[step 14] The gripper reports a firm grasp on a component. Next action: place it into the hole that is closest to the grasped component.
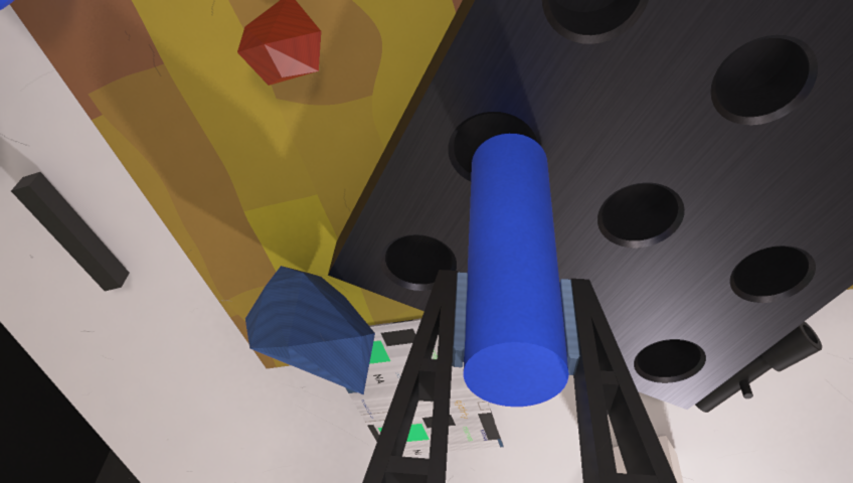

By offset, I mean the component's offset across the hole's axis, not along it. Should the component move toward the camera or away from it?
toward
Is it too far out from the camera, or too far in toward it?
Too far out from the camera, 3.1 mm.
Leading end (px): (509, 165)
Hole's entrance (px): (492, 150)
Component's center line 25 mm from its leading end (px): (511, 228)
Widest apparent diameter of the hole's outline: 79 px
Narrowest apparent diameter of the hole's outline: 66 px
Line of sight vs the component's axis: 35°
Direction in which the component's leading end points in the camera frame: [0.07, -0.66, 0.74]
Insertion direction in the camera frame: [0.07, -0.66, 0.74]
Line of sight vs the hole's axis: 34°
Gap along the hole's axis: 2.5 mm
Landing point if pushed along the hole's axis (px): (509, 160)
